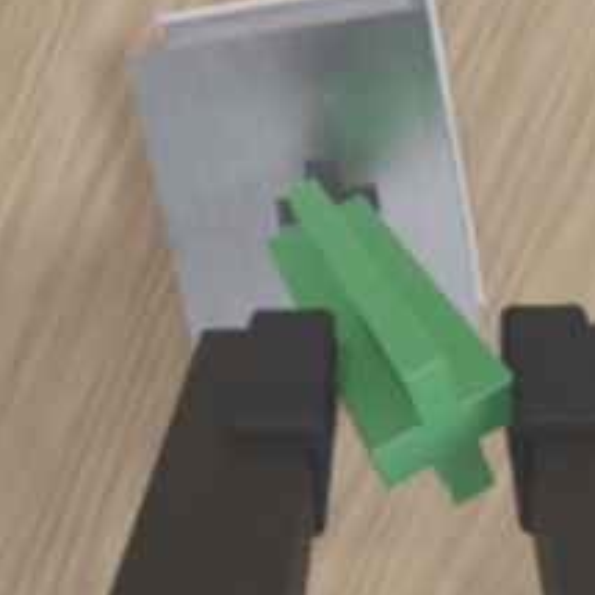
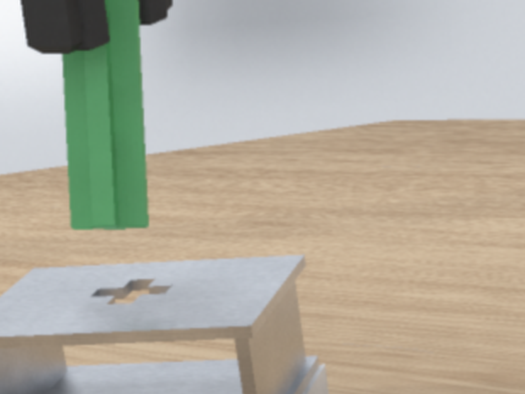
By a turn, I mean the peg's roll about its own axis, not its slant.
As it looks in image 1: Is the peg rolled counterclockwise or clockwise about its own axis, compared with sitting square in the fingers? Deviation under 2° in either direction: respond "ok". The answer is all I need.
counterclockwise
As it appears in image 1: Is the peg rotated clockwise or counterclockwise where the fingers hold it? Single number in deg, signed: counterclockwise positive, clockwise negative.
20
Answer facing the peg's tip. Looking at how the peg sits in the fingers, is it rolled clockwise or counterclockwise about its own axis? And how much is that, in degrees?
clockwise, 20°
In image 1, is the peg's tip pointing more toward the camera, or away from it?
away
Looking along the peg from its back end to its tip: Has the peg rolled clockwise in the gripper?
no
